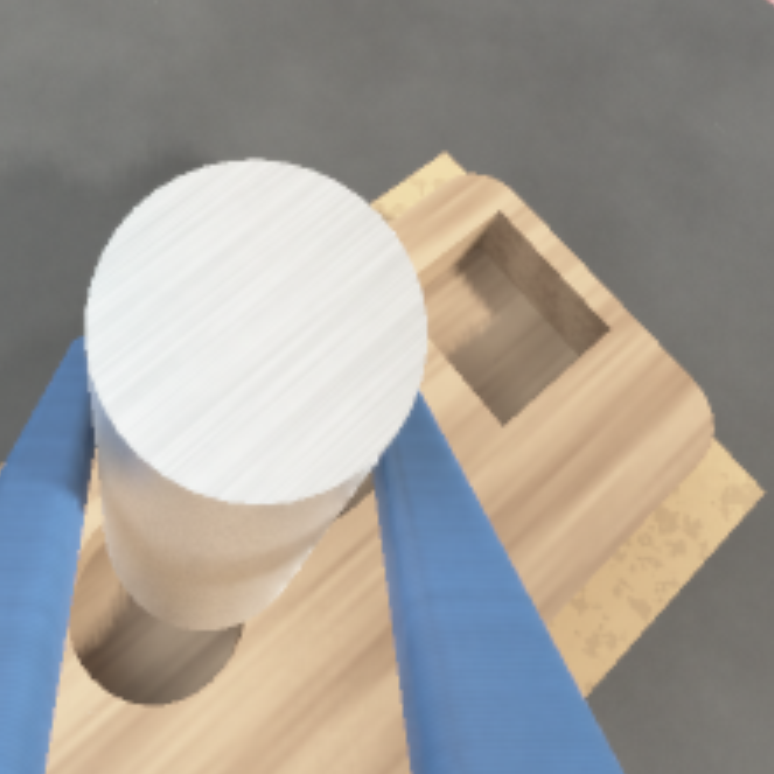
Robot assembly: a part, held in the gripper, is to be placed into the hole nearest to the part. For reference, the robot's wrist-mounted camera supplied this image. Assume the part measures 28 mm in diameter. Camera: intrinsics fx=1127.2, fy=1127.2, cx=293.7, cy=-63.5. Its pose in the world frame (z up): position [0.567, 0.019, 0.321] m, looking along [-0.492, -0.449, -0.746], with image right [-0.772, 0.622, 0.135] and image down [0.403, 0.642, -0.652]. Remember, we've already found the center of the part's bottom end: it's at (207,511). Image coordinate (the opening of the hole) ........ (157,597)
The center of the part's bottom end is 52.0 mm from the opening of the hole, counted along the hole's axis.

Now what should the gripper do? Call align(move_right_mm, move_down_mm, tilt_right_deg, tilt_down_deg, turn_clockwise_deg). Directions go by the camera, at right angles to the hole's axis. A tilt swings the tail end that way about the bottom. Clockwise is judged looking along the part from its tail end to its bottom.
align(-4.4, 0.6, 1, -4, 0)
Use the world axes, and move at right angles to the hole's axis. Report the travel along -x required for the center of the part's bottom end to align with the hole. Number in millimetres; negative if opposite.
-3.8
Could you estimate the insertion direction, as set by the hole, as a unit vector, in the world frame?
[0.00, 0.00, -1.00]
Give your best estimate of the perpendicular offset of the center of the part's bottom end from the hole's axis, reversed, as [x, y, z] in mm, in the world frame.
[3.8, -2.3, 0.0]
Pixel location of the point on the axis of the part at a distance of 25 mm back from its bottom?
(219,468)
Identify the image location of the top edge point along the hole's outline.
(164,499)
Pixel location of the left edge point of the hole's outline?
(66,594)
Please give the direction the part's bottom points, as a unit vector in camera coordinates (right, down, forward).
[-0.11, 0.61, 0.79]
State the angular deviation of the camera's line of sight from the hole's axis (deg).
11°
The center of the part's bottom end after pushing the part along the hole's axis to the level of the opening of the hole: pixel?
(184,594)
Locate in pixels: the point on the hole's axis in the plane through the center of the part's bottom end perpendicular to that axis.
(175,514)
